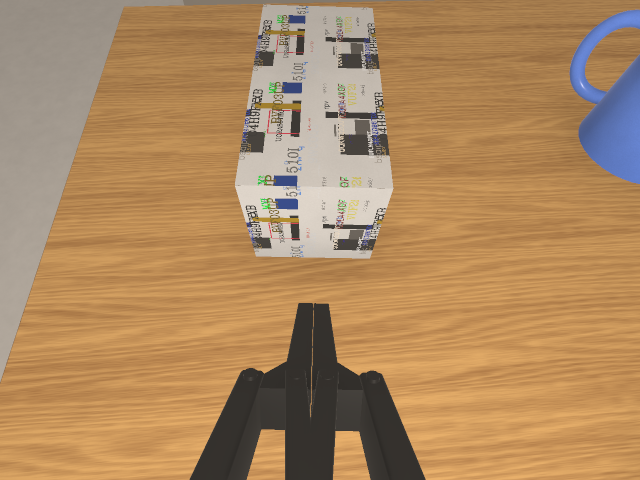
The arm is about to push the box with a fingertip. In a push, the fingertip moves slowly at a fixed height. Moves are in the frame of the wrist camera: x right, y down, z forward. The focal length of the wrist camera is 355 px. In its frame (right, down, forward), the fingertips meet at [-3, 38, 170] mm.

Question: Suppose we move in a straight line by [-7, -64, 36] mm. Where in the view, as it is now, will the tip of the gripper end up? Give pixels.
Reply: [301, 194]

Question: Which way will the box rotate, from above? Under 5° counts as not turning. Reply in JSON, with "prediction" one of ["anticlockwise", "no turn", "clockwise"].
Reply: {"prediction": "no turn"}
